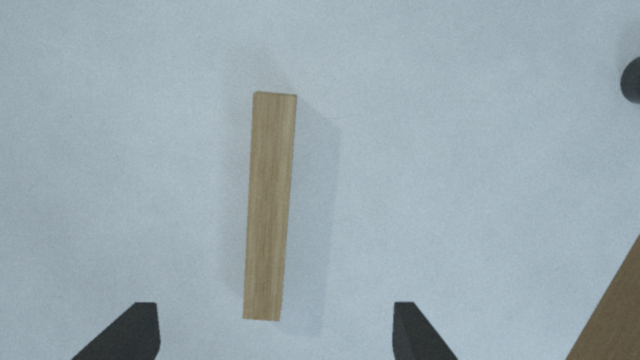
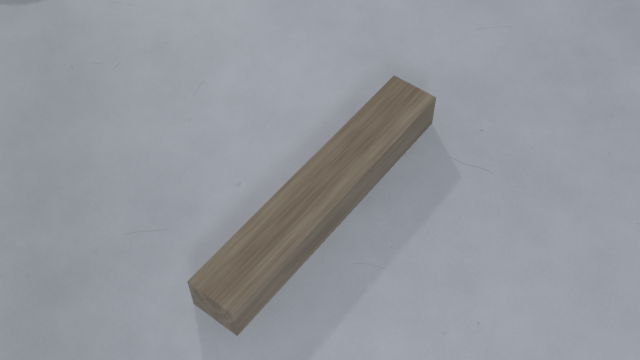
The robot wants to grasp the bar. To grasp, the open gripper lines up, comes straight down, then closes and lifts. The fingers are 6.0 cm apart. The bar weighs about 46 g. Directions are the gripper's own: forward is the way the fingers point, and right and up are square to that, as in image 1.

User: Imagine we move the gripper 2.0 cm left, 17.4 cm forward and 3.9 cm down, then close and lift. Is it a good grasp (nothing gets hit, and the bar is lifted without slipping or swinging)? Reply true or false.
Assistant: true

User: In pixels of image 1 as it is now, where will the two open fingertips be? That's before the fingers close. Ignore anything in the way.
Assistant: (225, 221) and (315, 221)
